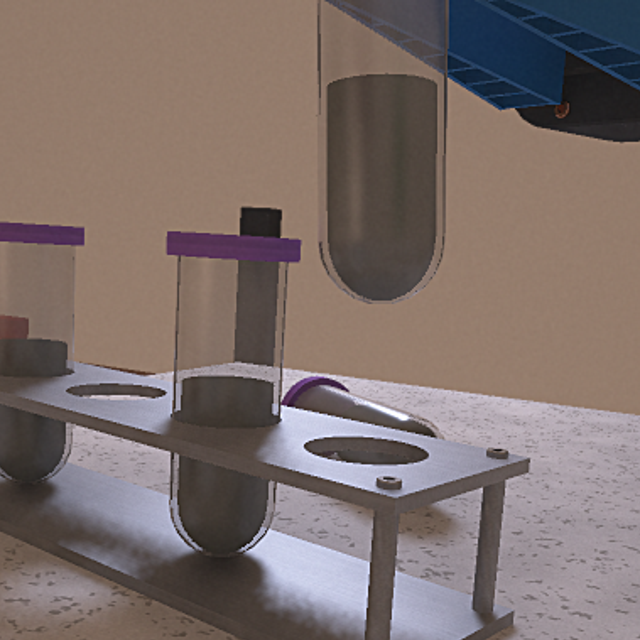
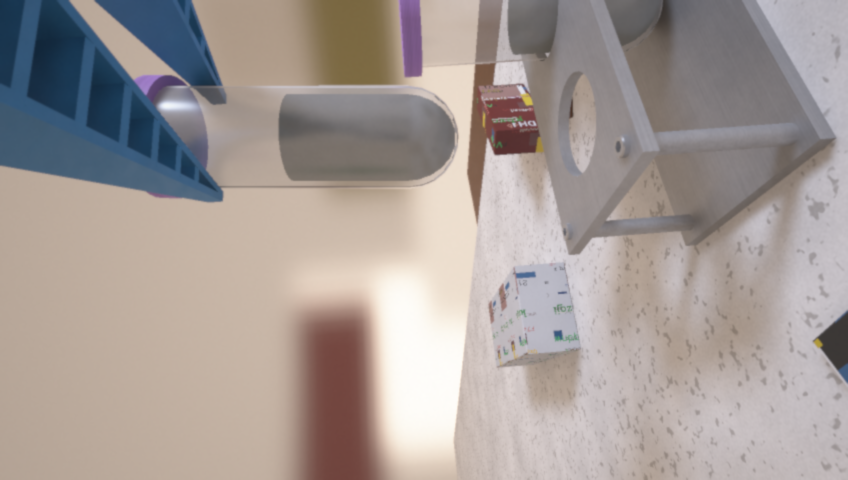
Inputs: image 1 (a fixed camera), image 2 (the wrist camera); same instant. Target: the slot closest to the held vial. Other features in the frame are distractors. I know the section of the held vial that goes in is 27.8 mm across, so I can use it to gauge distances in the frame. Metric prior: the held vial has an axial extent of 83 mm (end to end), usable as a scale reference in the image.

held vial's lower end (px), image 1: (381, 303)
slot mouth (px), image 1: (366, 449)
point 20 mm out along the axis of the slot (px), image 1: (372, 362)
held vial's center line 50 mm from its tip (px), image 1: (381, 67)
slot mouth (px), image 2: (574, 125)
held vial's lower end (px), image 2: (457, 138)
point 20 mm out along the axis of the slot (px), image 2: (504, 130)
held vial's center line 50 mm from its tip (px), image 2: (277, 138)
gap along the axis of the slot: 33 mm
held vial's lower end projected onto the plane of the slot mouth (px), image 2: (575, 130)
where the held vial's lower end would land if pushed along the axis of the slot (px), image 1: (370, 451)

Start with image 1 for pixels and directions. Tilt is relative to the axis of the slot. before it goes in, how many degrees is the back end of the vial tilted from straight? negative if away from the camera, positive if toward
-3°

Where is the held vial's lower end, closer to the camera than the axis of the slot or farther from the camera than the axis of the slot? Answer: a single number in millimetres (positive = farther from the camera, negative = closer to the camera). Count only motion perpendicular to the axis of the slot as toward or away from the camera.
-1

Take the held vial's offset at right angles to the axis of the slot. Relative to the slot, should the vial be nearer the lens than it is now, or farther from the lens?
Farther

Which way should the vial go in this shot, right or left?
It should go left.

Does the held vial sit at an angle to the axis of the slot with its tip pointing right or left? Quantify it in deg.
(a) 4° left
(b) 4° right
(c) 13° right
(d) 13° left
b

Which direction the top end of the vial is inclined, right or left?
It is inclined to the left.
